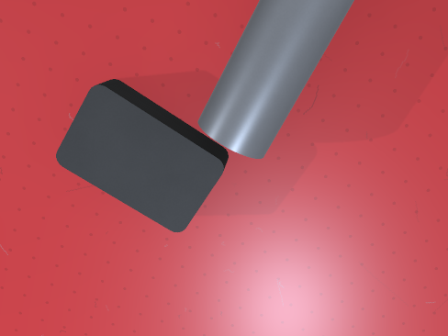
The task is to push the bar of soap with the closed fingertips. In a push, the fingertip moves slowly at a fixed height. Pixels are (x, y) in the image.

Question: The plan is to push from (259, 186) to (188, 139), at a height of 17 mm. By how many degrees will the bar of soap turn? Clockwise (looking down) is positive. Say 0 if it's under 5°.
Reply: -21
